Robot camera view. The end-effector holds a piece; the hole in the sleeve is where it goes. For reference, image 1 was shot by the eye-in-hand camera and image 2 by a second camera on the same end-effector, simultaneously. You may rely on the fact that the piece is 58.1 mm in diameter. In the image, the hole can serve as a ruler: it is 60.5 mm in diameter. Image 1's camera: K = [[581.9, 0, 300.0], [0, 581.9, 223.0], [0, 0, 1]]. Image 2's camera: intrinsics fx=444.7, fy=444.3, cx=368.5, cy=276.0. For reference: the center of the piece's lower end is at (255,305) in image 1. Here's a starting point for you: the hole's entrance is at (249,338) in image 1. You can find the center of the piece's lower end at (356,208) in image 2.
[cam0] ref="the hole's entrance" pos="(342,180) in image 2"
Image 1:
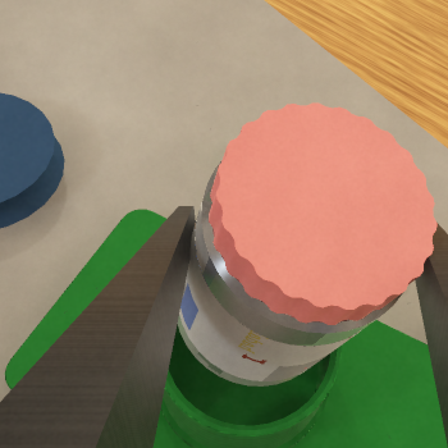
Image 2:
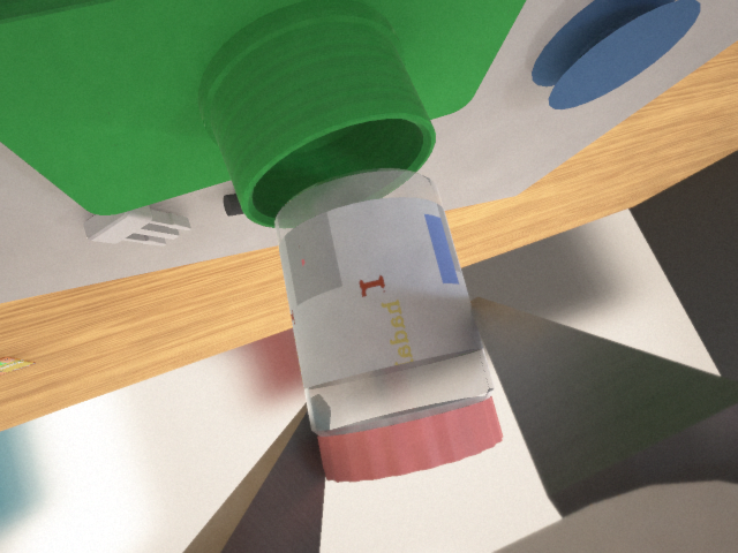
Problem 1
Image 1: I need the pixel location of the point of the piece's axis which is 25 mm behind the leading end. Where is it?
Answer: (272,281)
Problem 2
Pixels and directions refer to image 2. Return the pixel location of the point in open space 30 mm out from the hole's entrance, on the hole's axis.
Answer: (376,261)
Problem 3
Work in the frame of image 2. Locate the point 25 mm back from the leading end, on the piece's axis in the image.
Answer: (371,275)
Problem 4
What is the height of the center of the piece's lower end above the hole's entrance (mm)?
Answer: 7
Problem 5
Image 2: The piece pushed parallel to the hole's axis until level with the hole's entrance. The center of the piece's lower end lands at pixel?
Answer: (348,190)
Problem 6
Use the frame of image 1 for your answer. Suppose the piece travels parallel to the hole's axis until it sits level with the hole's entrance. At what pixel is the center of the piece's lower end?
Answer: (254,313)
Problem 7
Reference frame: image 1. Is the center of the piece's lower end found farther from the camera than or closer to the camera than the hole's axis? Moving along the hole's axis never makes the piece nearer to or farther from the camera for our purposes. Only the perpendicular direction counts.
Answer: Farther
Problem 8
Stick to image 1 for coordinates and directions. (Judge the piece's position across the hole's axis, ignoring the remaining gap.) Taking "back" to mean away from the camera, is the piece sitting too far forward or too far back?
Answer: too far back
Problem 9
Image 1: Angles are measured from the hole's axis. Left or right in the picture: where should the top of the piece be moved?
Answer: Left
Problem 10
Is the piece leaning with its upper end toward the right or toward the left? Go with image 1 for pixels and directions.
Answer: Its upper end is leaning toward the right.
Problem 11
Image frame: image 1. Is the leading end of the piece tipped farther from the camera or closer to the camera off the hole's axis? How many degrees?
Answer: 5° farther
